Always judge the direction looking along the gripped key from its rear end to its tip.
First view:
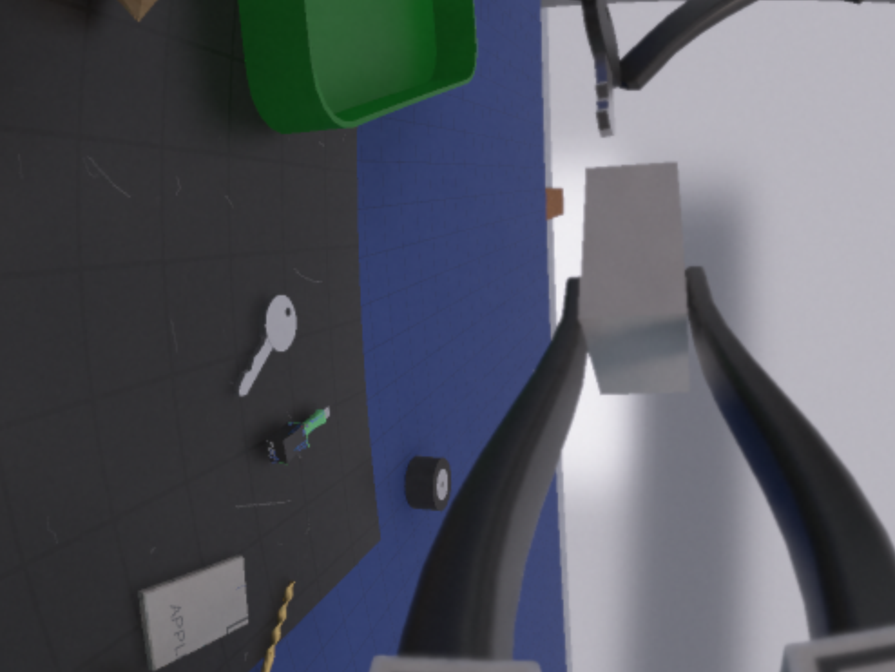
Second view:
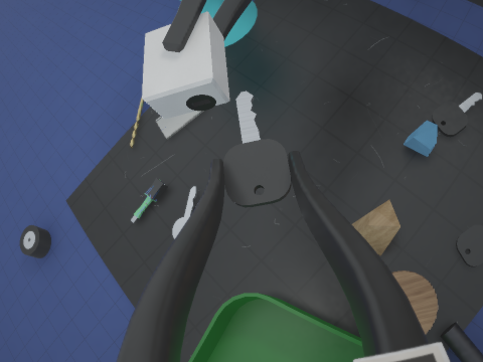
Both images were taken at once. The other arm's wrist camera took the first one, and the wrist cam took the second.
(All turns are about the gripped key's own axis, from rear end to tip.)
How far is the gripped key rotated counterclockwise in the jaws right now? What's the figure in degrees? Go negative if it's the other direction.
7
